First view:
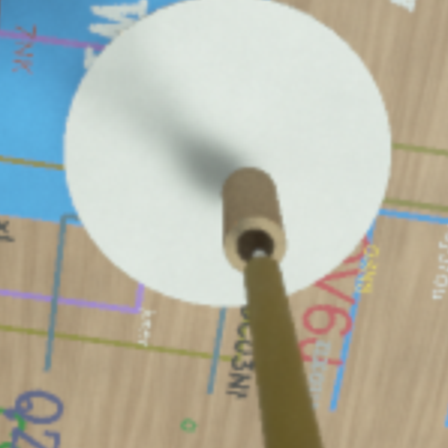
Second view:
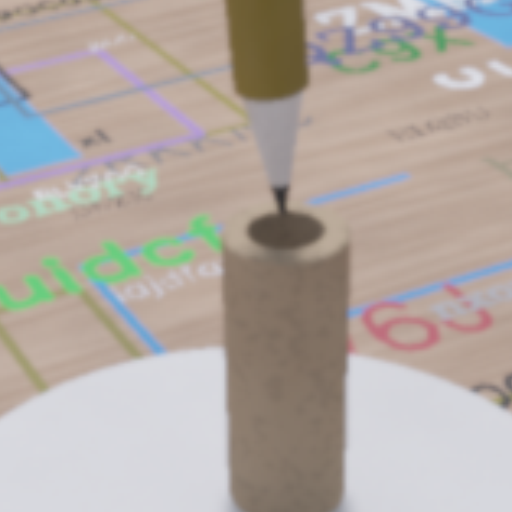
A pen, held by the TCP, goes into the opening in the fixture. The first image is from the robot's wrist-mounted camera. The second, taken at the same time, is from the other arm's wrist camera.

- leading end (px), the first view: (257,250)
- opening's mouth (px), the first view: (255,246)
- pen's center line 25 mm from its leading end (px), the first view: (263,281)
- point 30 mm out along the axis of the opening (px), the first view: (260,292)
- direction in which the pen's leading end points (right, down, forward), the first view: [0.02, -0.22, 0.97]
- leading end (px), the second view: (282,212)
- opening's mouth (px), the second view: (285,230)
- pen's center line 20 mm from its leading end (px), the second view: (270,78)
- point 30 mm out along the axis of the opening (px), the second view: (284,22)
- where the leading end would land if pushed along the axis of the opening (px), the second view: (282,227)
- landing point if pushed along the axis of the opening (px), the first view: (257,246)
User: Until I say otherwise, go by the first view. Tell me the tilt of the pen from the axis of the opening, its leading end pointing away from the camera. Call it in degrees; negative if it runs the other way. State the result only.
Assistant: 4
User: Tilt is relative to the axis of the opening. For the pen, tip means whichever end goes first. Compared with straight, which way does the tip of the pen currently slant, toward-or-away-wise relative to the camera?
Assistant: Away from the camera
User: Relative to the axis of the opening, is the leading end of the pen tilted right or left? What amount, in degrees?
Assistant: 1° left
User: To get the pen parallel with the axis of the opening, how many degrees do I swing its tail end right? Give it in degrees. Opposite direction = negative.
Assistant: -1
